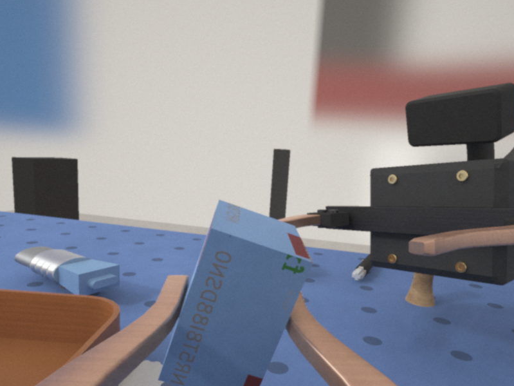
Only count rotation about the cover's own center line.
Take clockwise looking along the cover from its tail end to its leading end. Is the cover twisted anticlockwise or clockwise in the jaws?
Clockwise
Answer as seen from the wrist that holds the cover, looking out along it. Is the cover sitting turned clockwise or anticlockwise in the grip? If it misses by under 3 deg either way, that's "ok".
Clockwise
